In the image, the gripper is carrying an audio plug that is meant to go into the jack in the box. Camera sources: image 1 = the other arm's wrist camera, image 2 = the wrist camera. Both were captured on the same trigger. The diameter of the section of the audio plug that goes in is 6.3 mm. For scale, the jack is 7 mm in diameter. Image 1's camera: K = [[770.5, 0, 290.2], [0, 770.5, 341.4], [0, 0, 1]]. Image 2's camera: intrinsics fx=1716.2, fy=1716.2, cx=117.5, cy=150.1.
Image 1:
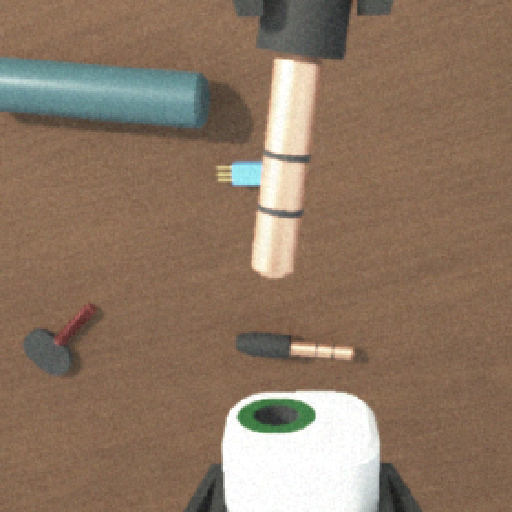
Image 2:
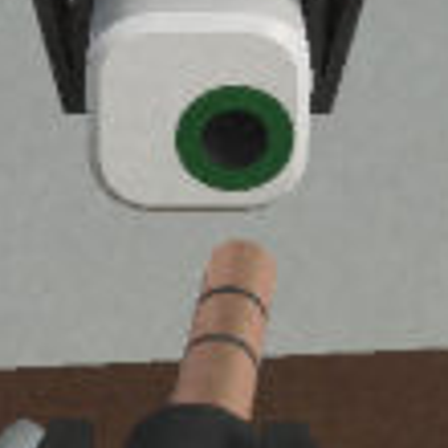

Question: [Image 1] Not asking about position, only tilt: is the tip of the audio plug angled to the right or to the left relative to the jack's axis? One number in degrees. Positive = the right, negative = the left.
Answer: -8.3
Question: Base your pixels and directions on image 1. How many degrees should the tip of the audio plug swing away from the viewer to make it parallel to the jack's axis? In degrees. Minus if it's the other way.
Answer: -0.8
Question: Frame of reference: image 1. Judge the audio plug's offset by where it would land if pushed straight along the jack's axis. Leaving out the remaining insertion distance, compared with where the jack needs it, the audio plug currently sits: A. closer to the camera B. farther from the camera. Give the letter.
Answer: B
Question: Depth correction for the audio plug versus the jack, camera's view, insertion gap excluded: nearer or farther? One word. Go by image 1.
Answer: nearer
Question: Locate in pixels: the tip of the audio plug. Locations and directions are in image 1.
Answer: x=272, y=273
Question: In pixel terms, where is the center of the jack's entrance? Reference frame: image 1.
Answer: x=276, y=415
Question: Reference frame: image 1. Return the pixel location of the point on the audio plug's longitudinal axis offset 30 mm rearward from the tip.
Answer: x=300, y=53
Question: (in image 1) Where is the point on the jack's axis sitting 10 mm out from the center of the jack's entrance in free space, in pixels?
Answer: x=274, y=355
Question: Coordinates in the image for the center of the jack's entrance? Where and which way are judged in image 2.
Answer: x=234, y=139
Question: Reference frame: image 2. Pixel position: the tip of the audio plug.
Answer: x=242, y=264
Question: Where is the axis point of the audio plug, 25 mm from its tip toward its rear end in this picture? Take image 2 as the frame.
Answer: x=206, y=426
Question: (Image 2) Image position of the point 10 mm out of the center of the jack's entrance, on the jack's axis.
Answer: x=237, y=185
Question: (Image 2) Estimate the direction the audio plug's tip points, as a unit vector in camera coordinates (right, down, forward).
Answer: [0.18, -0.45, 0.88]
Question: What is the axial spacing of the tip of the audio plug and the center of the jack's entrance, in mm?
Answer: 22 mm
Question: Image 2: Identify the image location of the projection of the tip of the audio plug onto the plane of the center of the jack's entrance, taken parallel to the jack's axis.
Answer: x=235, y=152
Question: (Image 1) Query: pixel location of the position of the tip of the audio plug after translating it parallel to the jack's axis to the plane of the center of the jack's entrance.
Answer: x=275, y=410
